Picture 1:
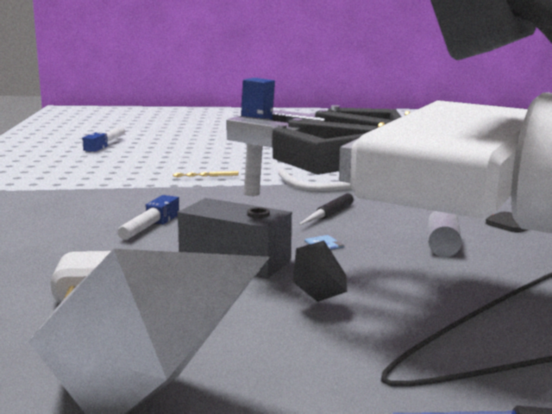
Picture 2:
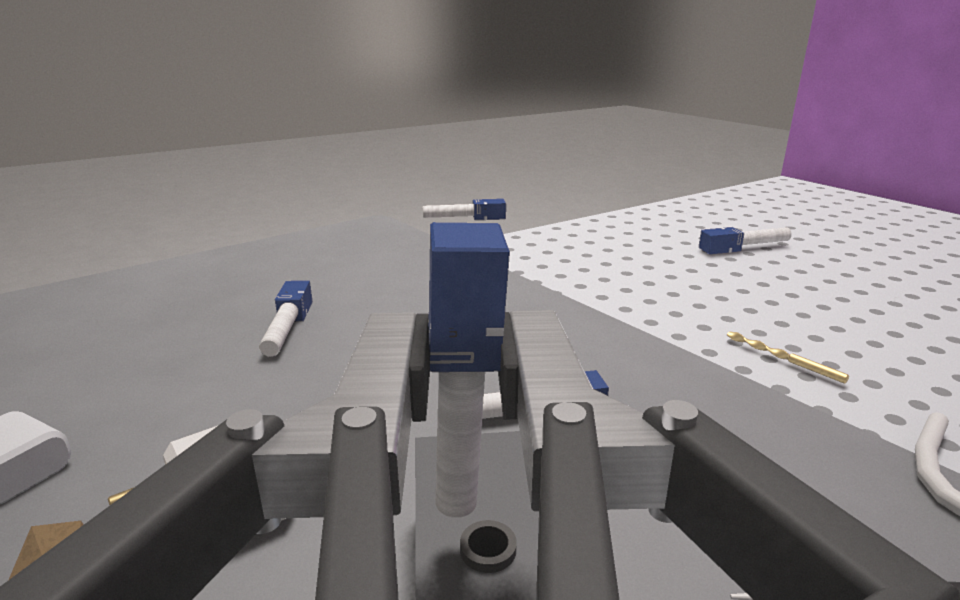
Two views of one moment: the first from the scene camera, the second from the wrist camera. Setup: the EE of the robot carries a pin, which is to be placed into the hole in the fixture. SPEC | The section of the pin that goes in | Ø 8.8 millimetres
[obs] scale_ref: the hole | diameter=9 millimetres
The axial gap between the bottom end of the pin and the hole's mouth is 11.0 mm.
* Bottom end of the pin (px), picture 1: (251, 194)
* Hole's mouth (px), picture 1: (258, 210)
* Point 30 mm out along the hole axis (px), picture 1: (258, 157)
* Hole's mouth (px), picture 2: (488, 541)
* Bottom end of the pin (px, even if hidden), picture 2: (455, 503)
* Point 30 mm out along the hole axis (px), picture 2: (488, 429)
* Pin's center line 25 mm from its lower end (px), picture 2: (460, 408)
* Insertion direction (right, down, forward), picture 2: [0.00, 0.91, 0.42]
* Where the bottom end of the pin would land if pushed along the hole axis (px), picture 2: (456, 541)
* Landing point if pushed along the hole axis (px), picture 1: (251, 213)

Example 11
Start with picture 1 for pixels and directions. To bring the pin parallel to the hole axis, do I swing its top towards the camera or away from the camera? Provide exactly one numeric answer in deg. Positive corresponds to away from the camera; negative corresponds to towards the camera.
-1

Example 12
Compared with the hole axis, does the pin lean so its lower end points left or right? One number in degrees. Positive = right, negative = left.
-4

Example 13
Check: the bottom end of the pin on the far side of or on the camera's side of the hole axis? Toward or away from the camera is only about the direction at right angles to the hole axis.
Camera's side

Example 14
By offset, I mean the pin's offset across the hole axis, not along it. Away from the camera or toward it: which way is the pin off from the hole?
toward

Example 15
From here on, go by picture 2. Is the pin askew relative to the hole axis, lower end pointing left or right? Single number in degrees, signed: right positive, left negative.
-3
